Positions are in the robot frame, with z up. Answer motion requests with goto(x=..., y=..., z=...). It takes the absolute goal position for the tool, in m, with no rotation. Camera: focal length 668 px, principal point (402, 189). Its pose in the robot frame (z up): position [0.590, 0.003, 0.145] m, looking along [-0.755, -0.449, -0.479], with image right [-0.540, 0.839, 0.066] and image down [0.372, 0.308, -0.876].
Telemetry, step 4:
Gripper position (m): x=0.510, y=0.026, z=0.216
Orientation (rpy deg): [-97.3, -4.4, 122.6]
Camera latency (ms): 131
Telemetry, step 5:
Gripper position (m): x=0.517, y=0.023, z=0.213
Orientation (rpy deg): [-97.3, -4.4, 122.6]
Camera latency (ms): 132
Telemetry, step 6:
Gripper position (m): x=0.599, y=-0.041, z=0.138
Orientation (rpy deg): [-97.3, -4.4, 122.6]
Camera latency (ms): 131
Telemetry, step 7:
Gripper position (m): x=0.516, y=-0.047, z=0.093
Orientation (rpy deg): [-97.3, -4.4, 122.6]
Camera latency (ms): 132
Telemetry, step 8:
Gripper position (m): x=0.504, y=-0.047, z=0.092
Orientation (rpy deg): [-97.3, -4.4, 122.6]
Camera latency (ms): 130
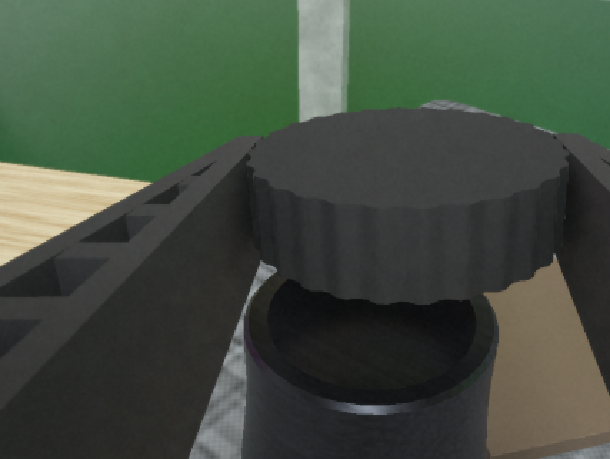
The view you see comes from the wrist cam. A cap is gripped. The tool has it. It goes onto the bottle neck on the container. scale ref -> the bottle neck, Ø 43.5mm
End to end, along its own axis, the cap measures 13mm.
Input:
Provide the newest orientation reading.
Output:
[-97.3, -4.4, 122.6]

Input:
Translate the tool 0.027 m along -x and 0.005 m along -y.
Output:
goto(x=0.477, y=-0.052, z=0.092)

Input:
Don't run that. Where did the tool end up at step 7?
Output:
x=0.516, y=-0.047, z=0.093
